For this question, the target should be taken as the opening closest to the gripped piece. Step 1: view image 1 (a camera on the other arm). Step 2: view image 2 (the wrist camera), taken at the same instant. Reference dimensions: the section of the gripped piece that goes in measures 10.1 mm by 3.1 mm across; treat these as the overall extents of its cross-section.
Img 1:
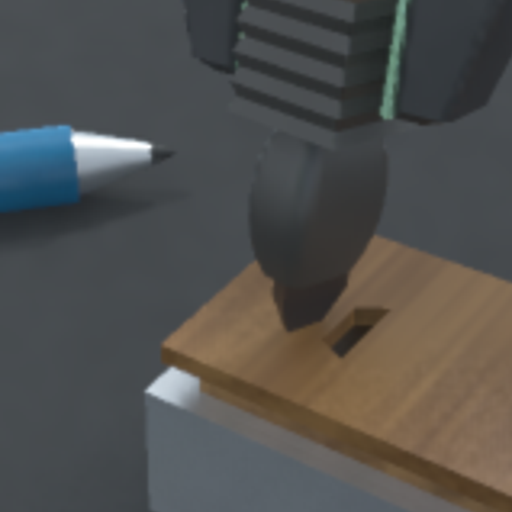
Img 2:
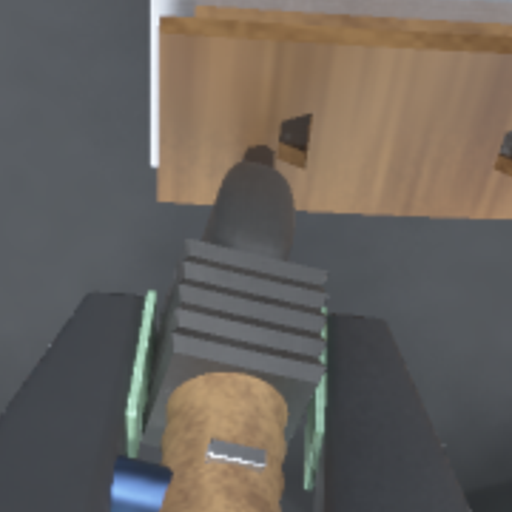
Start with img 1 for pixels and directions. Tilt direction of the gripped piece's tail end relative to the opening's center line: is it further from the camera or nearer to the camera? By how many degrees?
further, 13°
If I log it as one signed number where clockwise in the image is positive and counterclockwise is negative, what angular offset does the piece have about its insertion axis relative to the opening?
11°
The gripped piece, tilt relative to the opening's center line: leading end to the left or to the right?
left
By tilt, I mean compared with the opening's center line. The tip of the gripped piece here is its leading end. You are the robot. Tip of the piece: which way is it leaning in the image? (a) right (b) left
b
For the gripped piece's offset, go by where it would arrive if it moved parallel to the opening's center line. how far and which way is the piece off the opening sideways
5.5 mm left
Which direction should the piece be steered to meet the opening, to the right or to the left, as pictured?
It should be steered to the right.
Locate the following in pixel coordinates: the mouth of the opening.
(352, 328)
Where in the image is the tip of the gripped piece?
(299, 323)
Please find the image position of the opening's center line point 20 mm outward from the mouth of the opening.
(364, 169)
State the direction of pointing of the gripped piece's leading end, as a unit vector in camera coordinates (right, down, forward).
[-0.04, 0.90, 0.44]
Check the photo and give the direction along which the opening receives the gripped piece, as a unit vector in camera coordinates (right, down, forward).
[0.08, 0.78, 0.61]
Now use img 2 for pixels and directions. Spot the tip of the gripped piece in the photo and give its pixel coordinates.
(251, 160)
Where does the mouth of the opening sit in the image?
(294, 141)
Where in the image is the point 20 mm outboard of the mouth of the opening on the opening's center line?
(290, 295)
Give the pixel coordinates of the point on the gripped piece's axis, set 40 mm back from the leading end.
(223, 441)
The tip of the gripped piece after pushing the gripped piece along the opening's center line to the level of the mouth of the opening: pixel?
(251, 155)
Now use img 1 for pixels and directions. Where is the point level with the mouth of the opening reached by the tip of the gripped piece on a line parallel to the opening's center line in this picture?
(299, 329)
